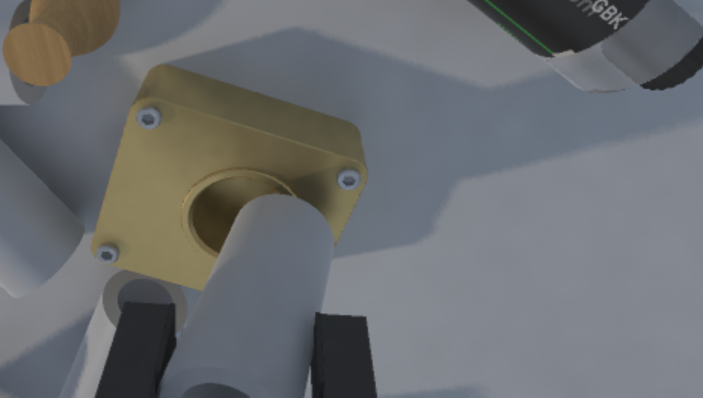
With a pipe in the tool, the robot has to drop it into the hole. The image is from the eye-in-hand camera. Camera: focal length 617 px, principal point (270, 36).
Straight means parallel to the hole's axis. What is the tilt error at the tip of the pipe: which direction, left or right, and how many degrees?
Right, 11°
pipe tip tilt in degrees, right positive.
11
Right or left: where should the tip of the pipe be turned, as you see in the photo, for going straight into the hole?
left
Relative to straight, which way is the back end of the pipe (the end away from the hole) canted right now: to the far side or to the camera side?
Camera side
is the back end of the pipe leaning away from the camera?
no
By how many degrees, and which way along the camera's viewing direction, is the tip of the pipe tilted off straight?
3° away from the camera
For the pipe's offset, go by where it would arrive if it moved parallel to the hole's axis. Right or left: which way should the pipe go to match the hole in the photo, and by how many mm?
Left, 11.7 mm
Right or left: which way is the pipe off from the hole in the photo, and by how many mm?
Right, 11.7 mm
